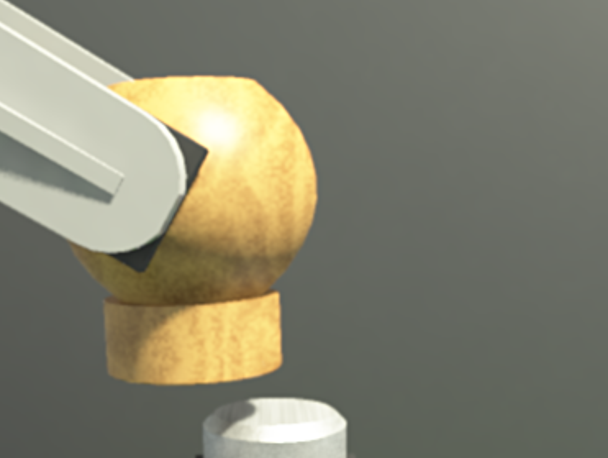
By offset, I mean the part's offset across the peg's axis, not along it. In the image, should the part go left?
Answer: No
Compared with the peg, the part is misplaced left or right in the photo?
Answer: Left
